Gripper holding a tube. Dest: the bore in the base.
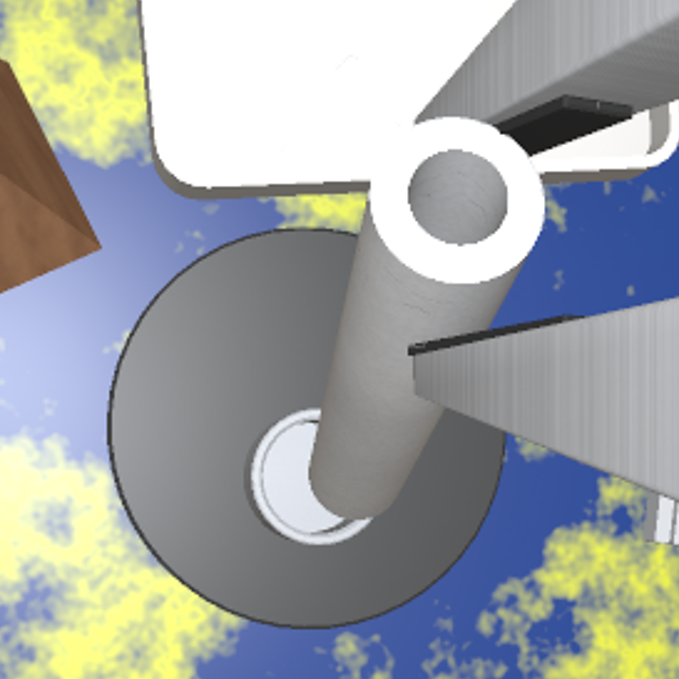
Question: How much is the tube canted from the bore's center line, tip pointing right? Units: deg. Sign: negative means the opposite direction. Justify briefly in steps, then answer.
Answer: Tip at [355, 473]
50 mm back along its center line: [381, 404]
If it were straight, that would be at [419, 468]
The difference has a component of 35.5 px left
At about 6.38 px/mm, that's 35.5 / 6.38 = 5.6 mm
Its tail end leans asin(5.6 / 50) = 6° that way, so its tip points right
So: 6
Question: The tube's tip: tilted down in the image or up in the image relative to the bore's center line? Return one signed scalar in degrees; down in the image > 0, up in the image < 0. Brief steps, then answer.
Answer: Tip at [355, 473]
50 mm back along its center line: [381, 404]
If it were straight, that would be at [419, 468]
The difference has a component of 64.4 px up in the image
At about 6.55 px/mm, that's 64.4 / 6.55 = 9.8 mm
Its tail end leans asin(9.8 / 50) = 11° that way, so its tip points down in the image
So: 11
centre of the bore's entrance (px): [320, 476]
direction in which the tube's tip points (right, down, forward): [-0.13, 0.20, 0.97]
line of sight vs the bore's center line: 10°
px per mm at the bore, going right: 5.2
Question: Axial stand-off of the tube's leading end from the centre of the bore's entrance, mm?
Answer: Unclear when looking along the axis: probably 0 to 24 mm. A look from the side would help.
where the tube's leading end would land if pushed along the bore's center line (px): [350, 474]
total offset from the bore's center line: 5.8 mm
